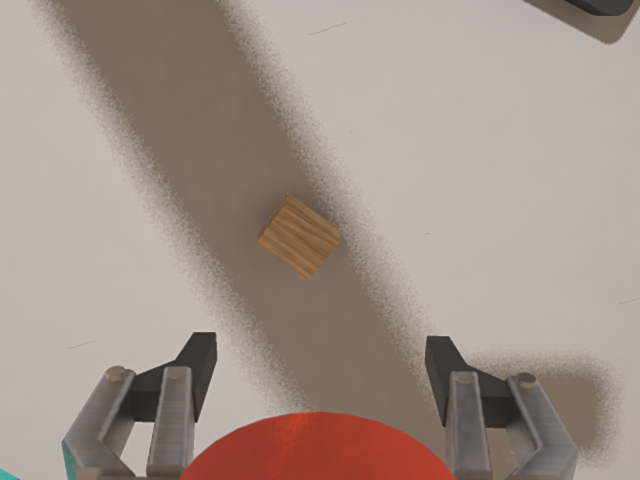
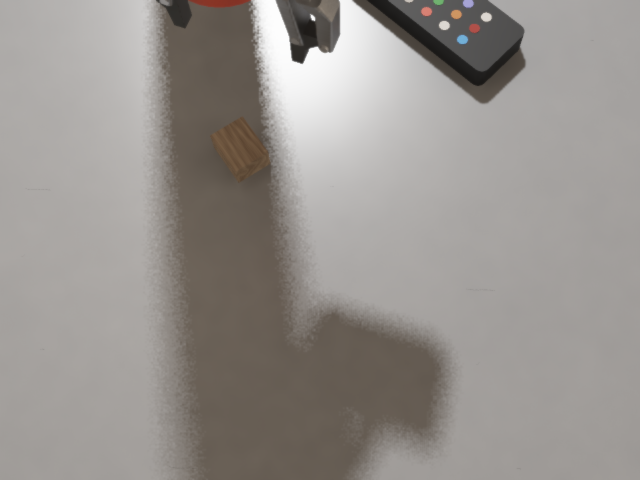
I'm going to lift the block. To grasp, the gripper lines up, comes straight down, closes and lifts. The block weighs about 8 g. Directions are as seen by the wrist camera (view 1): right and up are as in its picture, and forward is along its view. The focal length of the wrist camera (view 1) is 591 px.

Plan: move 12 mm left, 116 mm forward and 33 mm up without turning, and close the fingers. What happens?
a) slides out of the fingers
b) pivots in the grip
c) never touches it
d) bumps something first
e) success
e
